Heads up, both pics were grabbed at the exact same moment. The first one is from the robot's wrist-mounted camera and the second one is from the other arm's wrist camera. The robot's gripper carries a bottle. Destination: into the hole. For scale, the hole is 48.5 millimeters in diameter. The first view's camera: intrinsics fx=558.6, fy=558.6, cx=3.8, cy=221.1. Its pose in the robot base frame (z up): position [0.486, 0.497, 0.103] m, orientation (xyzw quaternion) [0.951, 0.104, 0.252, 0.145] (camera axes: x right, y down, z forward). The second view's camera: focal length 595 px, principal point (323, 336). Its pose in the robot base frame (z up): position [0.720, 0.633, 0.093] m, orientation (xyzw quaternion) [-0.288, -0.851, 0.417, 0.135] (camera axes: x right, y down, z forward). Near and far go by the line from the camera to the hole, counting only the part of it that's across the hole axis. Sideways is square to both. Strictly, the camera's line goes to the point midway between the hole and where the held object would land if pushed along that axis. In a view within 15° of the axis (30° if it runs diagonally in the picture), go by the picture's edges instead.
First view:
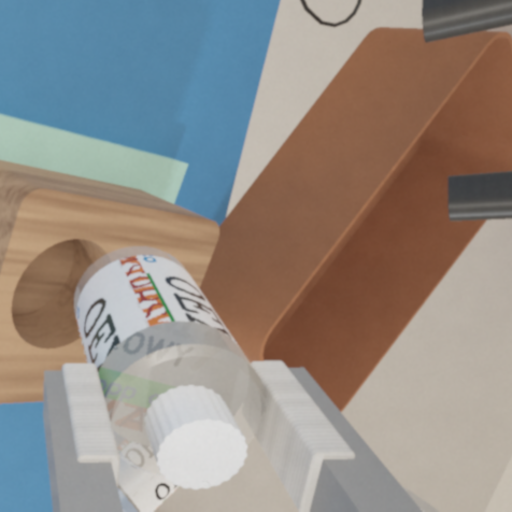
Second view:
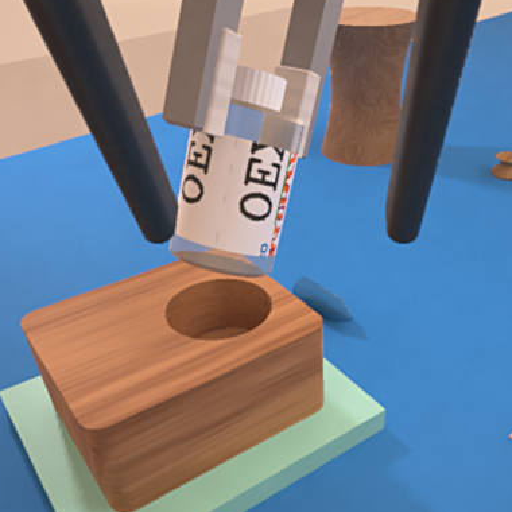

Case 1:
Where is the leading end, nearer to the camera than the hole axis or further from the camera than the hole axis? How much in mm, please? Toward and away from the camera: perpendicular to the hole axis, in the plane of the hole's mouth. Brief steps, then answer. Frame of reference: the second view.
The second view: leading end at (220, 263), hole at (219, 307)
The first view: leading end at (132, 297), hole at (64, 295)
Let g be the gap along the axis, d the offset away from the second view's camera, and s the offset to the right in the second view
s ≈ 3.0 mm
In the second view it looks 17.4 mm out along the axis: 0.82 g + 0.57 d = 17.4
In the first view it looks -14.3 mm across the axis (down is positive): 1.0 d + 0.04 s = -14.3
Solving: g = 31.2 mm, d = -14.4 mm
So: nearer, 14.4 mm
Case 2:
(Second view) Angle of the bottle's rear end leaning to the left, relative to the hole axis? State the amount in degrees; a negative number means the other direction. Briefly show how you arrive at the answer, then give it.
Leading end at (220, 263)
50 mm back along its center line: (246, 137)
If it were straight, that would be at (203, 141)
The difference has a component of 44.5 px to the right
At about 2.73 px/mm, that's 44.5 / 2.73 = 16.3 mm
Its rear end leans asin(16.3 / 50) = 19° that way, so its leading end points to the left
So: -19
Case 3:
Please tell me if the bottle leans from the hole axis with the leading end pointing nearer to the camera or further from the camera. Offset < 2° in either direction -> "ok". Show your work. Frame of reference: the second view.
If it were straight, the bottle would be seen about 60° from end-on
It's seen about 79° from end-on
Its rear end leans 79 - 60 = 19° further from the camera, so its leading end points nearer to the camera
So: nearer
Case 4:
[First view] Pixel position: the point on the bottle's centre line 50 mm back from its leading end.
(172, 389)
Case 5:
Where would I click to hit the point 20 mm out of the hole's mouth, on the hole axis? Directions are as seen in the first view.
(94, 318)
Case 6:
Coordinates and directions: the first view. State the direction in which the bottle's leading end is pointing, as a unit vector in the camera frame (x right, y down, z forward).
[-0.01, -0.37, 0.93]
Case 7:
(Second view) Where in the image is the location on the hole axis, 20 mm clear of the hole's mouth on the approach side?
(213, 269)
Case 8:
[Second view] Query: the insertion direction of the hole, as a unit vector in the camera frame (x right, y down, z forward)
[0.01, 0.79, 0.62]
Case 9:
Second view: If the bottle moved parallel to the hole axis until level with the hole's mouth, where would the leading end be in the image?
(228, 324)
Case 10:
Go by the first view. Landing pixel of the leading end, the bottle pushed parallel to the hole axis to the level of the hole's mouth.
(82, 263)
